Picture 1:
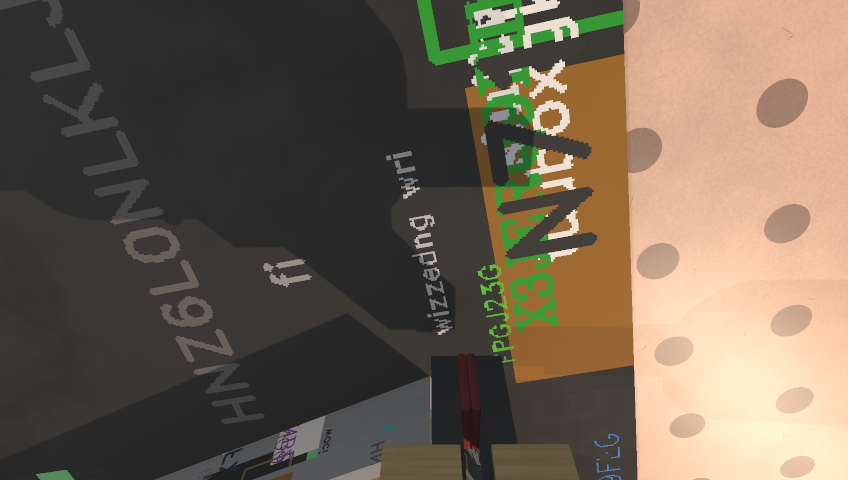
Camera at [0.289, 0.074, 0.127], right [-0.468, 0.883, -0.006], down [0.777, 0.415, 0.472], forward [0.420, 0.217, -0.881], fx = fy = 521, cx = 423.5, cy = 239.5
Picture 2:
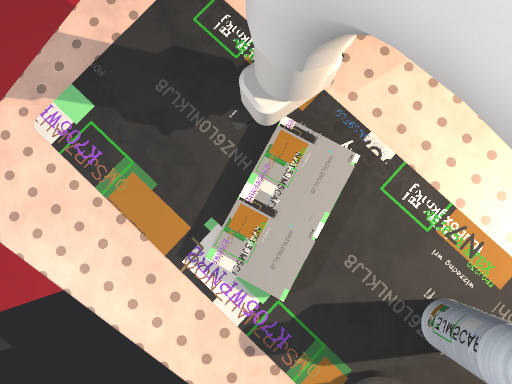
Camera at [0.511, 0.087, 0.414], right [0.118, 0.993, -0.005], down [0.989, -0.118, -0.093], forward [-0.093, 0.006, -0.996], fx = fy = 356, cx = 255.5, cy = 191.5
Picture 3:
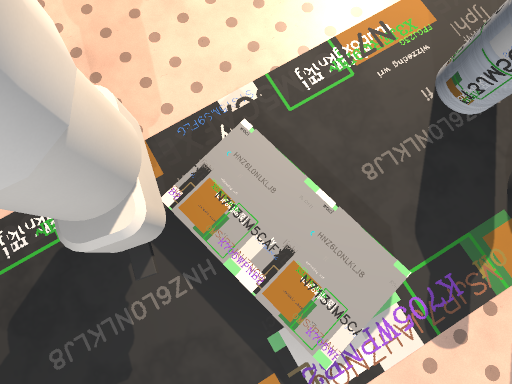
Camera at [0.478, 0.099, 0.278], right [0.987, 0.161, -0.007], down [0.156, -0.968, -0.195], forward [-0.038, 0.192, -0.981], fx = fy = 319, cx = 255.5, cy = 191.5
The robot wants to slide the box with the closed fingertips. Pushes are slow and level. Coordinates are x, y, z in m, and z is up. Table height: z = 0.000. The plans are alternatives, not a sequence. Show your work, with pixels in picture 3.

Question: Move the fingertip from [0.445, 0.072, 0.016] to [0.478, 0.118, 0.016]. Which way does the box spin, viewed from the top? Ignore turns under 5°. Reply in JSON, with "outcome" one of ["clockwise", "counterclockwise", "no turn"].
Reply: Center of mass: [281, 235]
Path: [212, 283] to [262, 232]
Looking along the push, its line passes 0.013 m left of the center of mass.
Pushing on the left turns it clockwise.
Answer: {"outcome": "clockwise"}

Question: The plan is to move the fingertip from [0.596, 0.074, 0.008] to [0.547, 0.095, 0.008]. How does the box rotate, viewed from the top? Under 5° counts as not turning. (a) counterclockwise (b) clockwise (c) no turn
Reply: Center of mass: [281, 235]
Path: [399, 311] to [340, 273]
Looking along the push, its line passes 0.001 m right of the center of mass.
That leaves almost no lever to turn it.
Answer: c

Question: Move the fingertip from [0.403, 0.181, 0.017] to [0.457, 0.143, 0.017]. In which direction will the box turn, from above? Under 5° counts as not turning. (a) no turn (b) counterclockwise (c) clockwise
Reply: Center of mass: [281, 235]
Path: [187, 144] to [241, 197]
The line of the push goes through the center of mass.
That leaves almost no lever to turn it.
Answer: a

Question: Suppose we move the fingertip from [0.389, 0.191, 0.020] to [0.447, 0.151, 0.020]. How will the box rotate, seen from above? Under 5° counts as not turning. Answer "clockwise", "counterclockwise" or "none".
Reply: Center of mass: [281, 235]
Path: [173, 130] to [231, 186]
The line of the push goes through the center of mass.
That leaves almost no lever to turn it.
Answer: none

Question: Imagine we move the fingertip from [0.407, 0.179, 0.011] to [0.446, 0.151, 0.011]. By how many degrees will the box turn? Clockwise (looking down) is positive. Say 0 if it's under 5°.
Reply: Center of mass: [281, 235]
Path: [192, 150] to [231, 188]
The line of the push goes through the center of mass.
That leaves almost no lever to turn it.
Answer: 0
